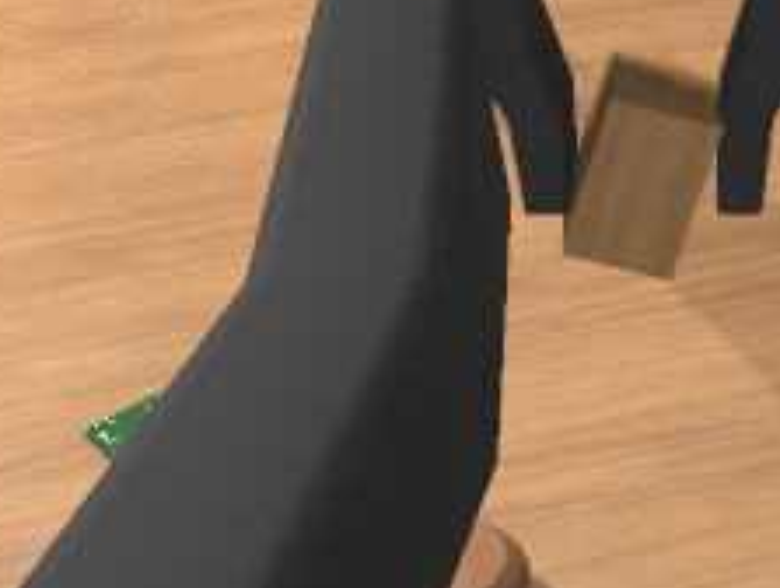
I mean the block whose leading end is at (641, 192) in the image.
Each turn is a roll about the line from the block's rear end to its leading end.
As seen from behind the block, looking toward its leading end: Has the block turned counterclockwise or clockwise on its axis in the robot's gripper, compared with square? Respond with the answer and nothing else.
Counterclockwise

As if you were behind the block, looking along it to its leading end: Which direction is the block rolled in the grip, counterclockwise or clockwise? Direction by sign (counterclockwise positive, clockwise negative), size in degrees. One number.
18.3

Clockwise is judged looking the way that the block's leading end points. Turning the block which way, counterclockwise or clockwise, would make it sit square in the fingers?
Clockwise

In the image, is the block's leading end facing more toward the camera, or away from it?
Toward

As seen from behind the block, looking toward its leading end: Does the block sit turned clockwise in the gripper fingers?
No
